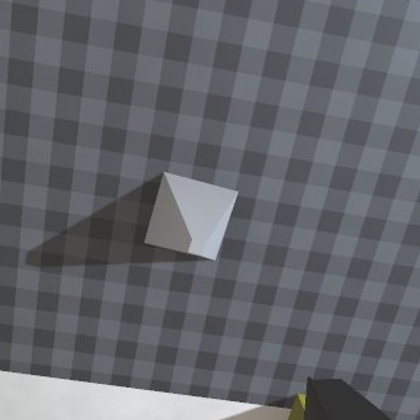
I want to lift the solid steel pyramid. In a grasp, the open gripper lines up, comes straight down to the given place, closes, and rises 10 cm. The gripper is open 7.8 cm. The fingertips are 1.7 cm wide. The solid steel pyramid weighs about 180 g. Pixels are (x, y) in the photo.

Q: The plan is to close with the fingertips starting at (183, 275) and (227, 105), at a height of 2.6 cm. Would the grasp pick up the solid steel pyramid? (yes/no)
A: yes
